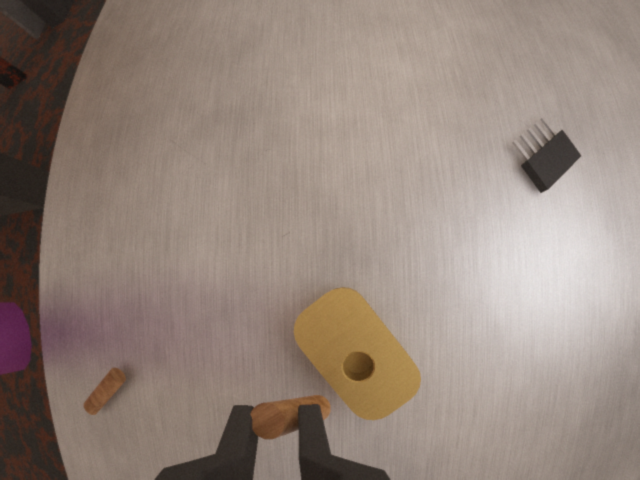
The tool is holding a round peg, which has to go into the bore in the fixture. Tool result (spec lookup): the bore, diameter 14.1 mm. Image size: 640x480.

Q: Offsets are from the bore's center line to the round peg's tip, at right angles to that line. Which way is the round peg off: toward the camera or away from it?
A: Away from the camera, 19.1 mm.

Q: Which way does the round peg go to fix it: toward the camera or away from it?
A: Toward the camera, 19.1 mm.

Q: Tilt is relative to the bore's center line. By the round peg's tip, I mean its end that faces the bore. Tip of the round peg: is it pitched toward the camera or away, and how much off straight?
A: Away, 13.7°

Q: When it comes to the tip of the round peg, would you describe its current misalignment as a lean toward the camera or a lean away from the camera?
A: Away

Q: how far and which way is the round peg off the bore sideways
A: 14.9 mm left

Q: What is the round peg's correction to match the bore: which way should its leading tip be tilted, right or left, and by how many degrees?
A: Left, 15.6 degrees
